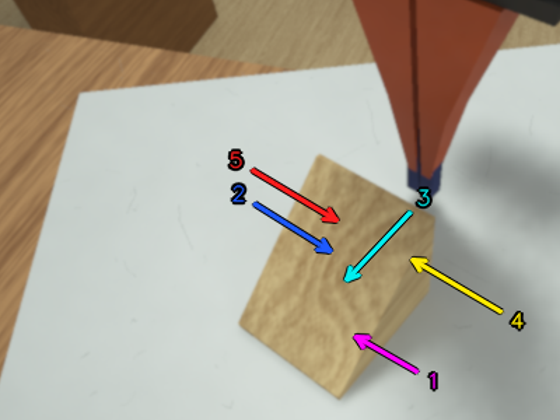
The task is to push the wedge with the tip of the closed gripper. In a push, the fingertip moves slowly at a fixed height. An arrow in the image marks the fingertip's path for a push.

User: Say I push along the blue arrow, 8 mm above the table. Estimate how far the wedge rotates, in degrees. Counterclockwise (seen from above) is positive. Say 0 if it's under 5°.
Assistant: -10
